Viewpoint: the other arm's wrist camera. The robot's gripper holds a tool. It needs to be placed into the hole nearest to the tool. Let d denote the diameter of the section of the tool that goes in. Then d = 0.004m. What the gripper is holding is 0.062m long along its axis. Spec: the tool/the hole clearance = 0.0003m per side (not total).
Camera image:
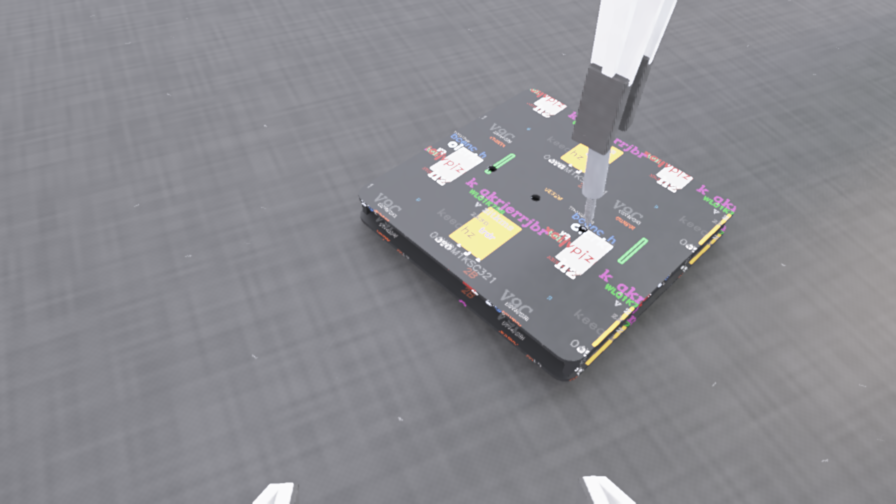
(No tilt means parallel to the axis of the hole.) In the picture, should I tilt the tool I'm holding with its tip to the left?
Yes
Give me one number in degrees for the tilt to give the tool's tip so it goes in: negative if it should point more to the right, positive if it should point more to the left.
+4.6°
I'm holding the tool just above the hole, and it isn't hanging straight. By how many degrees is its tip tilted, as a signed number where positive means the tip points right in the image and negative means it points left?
4.6°
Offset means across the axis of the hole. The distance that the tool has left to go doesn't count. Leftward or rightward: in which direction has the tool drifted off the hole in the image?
Rightward
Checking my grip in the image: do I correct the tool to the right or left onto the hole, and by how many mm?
Left, 1 mm
